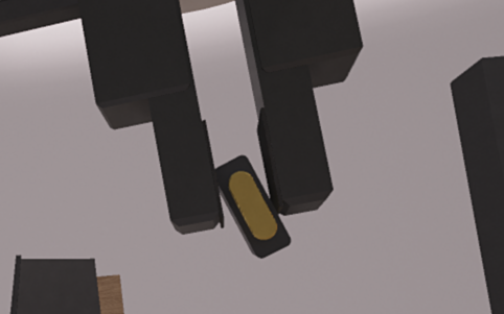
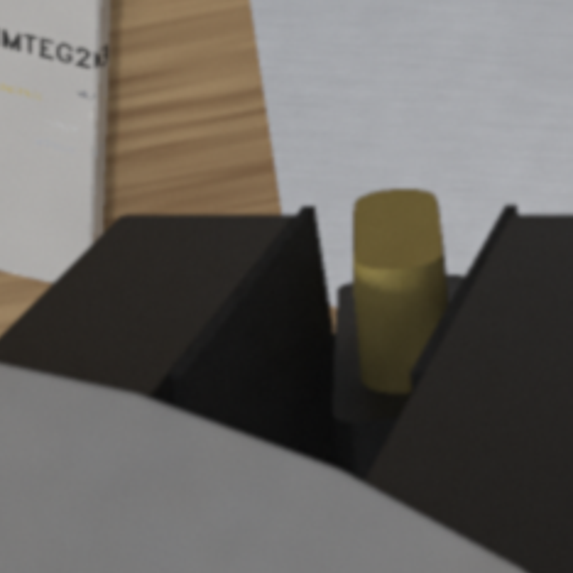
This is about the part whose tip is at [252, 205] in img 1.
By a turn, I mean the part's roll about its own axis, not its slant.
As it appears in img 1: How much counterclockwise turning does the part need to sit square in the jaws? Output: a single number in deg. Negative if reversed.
-17.0
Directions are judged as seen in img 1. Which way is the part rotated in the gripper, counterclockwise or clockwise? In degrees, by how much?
17.0° counterclockwise
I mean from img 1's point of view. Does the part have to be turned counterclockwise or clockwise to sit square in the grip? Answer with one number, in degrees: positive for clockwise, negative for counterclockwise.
+17.0
